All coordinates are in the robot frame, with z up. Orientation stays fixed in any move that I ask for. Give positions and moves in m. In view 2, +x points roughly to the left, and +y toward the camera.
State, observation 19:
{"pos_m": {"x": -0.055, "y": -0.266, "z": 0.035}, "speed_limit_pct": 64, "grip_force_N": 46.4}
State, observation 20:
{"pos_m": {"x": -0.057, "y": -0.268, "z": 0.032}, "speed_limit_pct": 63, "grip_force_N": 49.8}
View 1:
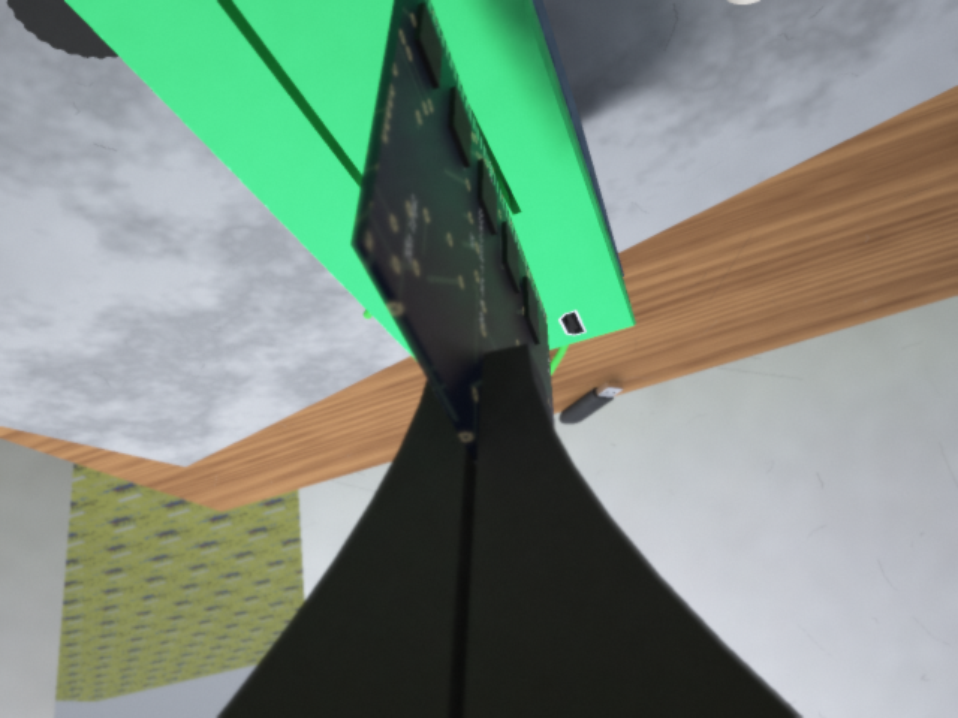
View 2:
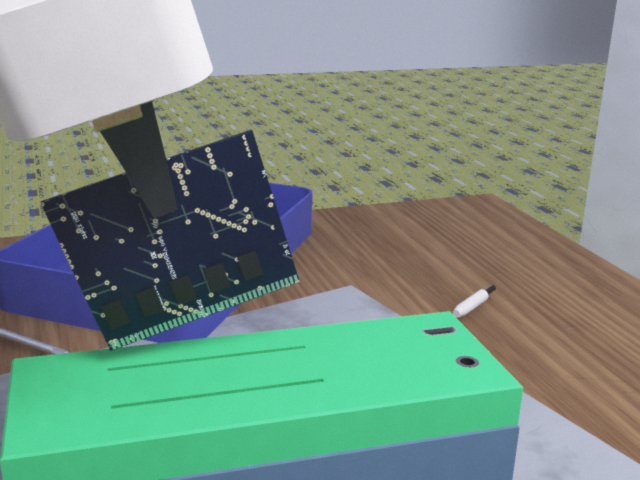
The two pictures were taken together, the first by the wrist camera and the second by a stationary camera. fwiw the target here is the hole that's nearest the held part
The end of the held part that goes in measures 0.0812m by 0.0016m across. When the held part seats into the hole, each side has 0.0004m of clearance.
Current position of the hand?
{"x": -0.057, "y": -0.268, "z": 0.032}

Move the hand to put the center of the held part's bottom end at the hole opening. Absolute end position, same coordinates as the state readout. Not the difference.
{"x": -0.058, "y": -0.265, "z": 0.014}
